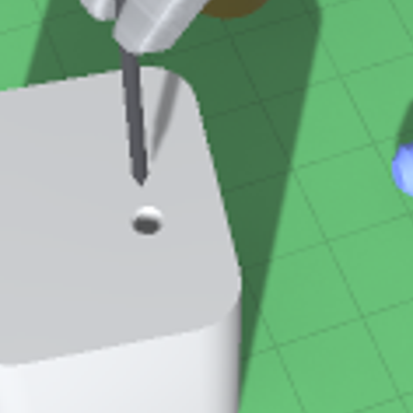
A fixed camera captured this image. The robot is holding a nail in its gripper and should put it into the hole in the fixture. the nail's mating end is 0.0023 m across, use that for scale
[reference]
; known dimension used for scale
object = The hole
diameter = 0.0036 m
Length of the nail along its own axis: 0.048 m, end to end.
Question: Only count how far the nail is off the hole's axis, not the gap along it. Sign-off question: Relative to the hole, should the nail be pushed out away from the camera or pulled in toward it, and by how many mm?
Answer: In toward the camera, 3.7 mm
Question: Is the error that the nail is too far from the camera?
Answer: Yes
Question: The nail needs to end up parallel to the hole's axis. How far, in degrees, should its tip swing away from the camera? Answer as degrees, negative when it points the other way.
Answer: 0
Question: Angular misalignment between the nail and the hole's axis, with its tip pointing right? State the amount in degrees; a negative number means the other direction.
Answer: 0
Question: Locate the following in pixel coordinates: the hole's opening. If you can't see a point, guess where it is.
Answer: (147, 220)
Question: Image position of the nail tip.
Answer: (141, 186)
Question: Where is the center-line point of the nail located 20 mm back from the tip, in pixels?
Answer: (133, 105)
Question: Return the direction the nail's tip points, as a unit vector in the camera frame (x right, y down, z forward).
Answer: [-0.01, 0.49, 0.87]
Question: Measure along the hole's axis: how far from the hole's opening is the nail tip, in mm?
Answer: 3.5 mm
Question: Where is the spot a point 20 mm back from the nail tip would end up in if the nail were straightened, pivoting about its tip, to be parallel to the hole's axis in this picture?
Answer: (133, 105)
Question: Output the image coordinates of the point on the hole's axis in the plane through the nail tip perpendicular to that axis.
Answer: (146, 208)
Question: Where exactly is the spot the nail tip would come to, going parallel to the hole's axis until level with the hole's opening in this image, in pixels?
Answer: (142, 198)
